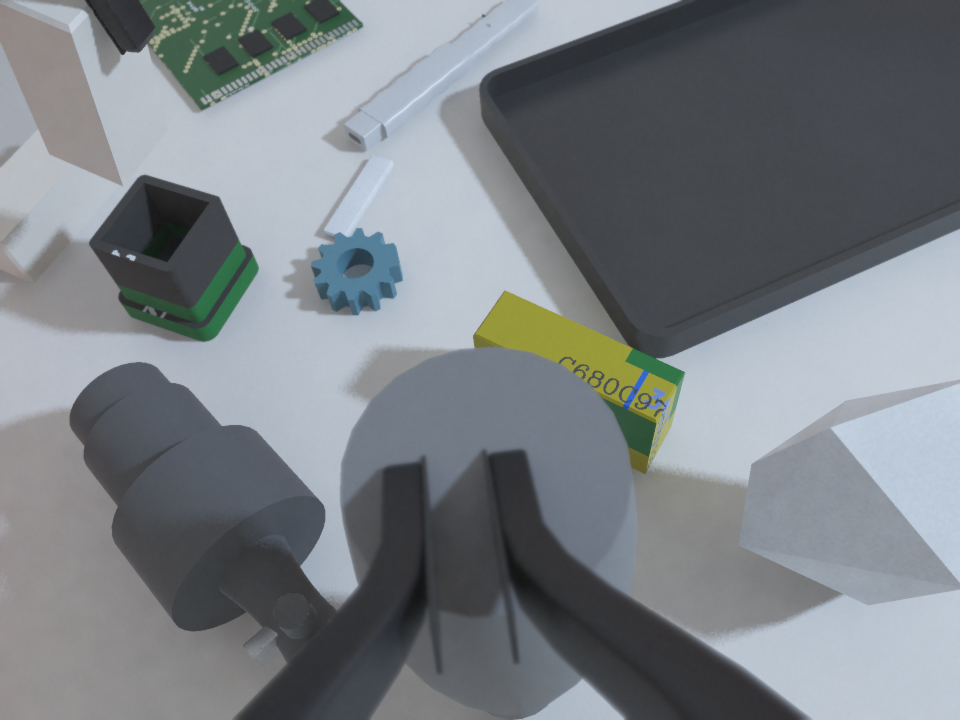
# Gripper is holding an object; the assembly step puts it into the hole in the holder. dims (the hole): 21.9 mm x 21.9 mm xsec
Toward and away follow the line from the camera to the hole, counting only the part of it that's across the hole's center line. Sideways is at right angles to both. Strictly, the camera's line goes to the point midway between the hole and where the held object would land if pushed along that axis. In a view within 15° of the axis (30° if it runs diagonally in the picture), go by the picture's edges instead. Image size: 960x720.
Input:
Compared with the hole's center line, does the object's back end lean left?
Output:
No
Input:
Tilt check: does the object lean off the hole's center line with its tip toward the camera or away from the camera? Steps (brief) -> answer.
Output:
If it were straight, the object would be seen about 50° from end-on
It's seen about 41° from end-on
Its back end leans 50 - 41 = 9° toward the camera, so its tip points away from the camera
Answer: Away
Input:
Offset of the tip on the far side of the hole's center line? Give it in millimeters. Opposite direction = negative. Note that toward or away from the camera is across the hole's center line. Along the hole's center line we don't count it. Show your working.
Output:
Tip at (110, 144), hole at (155, 221)
Gap along the axis ≈ 28.0 mm
Pushed straight in, it lands at (151, 216)
Its miss has a component of 6.1 px away from the camera
Scale that way ≈ 2.68 px/mm
Offset = 6.1 / 2.68 = 2.3 mm
Answer: 2.3
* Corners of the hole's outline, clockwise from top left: (143, 182), (209, 202), (167, 262), (100, 240)
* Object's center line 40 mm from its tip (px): (68, 20)
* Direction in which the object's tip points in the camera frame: [-0.13, 0.45, 0.89]
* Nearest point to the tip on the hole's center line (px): (114, 149)
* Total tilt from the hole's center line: 12 deg
